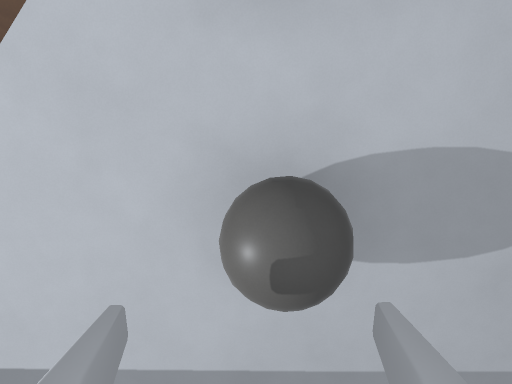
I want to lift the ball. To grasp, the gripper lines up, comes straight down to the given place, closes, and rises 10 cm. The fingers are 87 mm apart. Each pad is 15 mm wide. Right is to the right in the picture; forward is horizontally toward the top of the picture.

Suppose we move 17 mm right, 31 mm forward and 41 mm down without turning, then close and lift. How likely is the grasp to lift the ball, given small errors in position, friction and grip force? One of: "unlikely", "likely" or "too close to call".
unlikely

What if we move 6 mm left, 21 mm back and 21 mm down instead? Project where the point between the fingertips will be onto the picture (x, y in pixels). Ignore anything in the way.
[235, 331]

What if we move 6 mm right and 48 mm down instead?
[264, 254]

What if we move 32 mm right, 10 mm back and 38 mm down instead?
[323, 284]

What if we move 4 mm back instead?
[250, 328]

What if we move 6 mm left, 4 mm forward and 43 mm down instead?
[235, 252]
